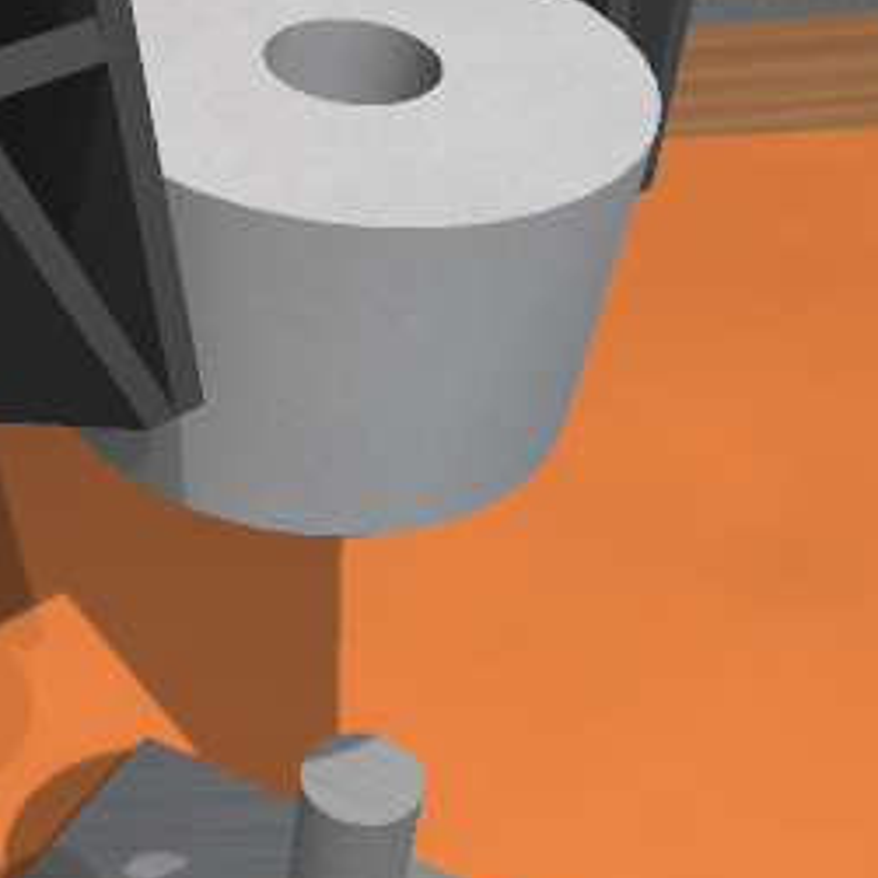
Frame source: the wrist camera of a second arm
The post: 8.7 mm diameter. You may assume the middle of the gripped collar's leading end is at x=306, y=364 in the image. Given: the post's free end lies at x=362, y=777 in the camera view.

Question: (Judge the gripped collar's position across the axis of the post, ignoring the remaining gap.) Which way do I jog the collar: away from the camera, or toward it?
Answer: toward
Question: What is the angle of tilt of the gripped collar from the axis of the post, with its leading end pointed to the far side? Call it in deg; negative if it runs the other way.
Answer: 2
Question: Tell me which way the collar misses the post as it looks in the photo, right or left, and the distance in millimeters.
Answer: Left, 6.9 millimeters
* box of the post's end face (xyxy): [300, 733, 424, 824]
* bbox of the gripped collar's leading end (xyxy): [47, 223, 566, 540]
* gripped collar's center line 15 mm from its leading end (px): x=342, y=128
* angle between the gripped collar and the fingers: 31°
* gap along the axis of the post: 28.6 mm
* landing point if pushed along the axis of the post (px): x=275, y=700
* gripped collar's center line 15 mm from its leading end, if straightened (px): x=328, y=122
